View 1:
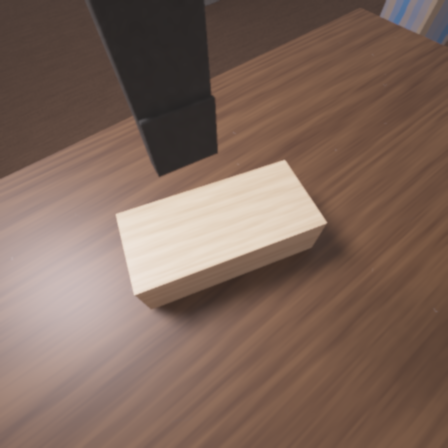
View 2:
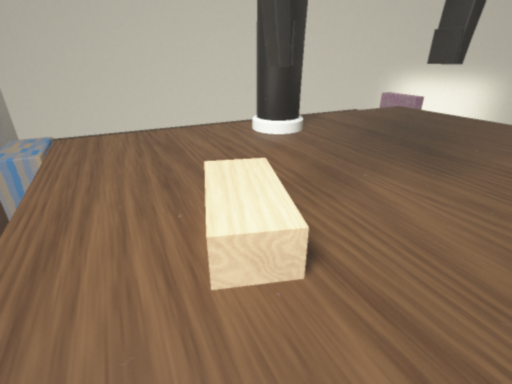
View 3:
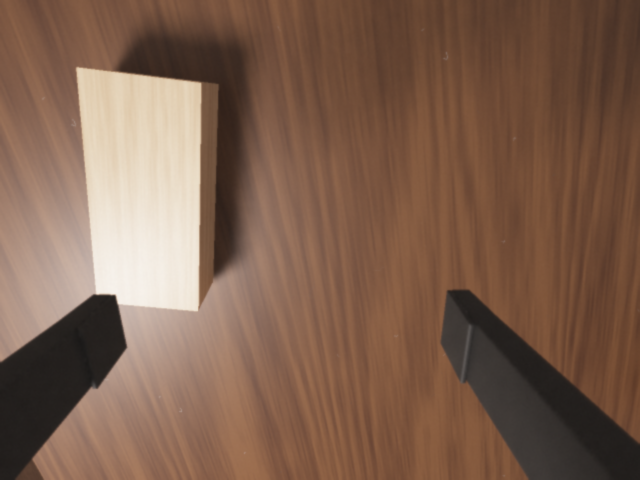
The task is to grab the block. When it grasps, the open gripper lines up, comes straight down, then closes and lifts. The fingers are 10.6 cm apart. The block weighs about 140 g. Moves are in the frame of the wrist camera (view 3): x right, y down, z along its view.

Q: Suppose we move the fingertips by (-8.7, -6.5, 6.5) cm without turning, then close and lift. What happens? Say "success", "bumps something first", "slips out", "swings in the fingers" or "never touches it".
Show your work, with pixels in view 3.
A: Open fingertips: (12, 163) and (228, 161)
Their height above the table: 2.8 cm
Way in: clear.
The fingers overlap it by 0.7 cm from their tips.
Width at the pads: 5.3 cm
Once gripped, the pads press on it head-on.
Weight: about 140 g
Center of mass: (157, 194), 1.9 cm horizontally from the middle of where it's gripped
The pads can hold that.
Answer: success

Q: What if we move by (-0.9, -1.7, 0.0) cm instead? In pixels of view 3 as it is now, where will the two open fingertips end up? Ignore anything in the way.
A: (95, 270) and (416, 266)

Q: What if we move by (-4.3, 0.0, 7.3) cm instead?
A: (108, 292) and (315, 289)

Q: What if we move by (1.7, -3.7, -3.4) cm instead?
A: (122, 196) and (552, 193)

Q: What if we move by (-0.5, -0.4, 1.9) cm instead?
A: (135, 299) and (415, 296)
